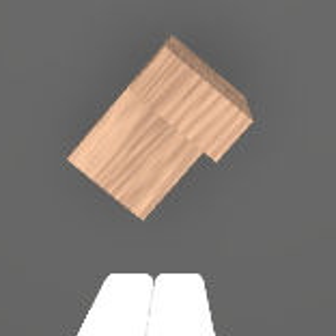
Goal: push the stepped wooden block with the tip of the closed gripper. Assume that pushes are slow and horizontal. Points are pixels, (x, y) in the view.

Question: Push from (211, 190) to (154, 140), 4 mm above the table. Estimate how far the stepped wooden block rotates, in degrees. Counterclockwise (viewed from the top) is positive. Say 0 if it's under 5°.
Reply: -34
